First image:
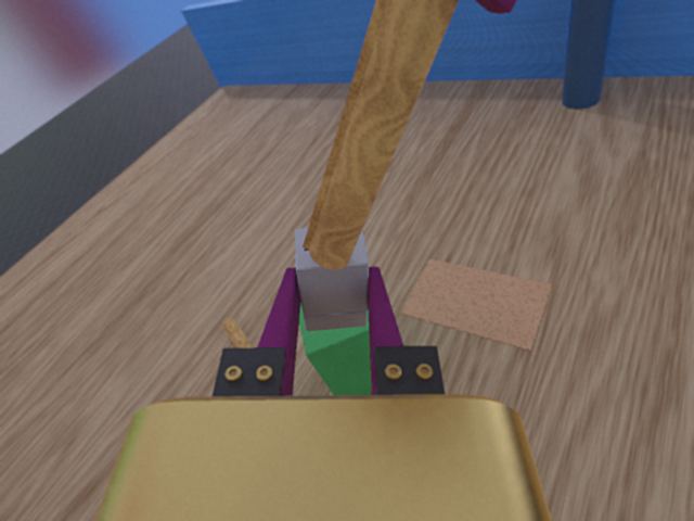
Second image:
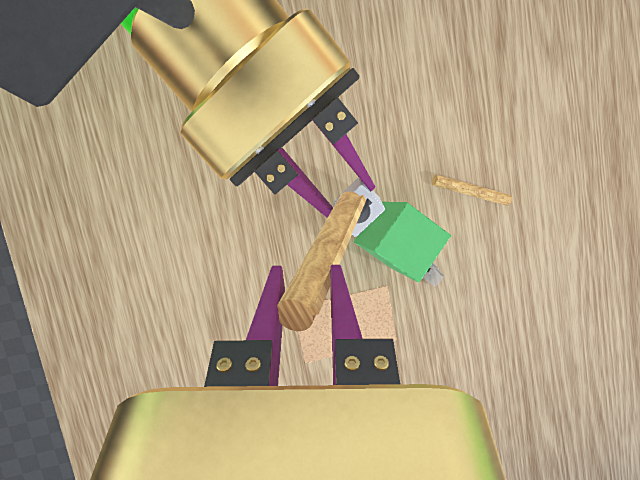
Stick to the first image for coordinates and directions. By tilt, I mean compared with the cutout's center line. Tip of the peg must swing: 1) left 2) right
2

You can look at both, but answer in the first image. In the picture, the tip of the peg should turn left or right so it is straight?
right

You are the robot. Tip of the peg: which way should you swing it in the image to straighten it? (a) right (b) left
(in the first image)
a

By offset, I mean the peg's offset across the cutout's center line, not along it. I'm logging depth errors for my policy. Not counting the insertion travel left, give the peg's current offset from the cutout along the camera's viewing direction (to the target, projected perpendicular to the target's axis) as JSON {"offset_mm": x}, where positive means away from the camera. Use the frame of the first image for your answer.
{"offset_mm": -6.9}

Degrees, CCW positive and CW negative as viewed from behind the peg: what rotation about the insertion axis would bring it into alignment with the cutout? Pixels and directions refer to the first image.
20°

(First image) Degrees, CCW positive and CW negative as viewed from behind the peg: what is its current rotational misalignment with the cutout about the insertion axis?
-20°
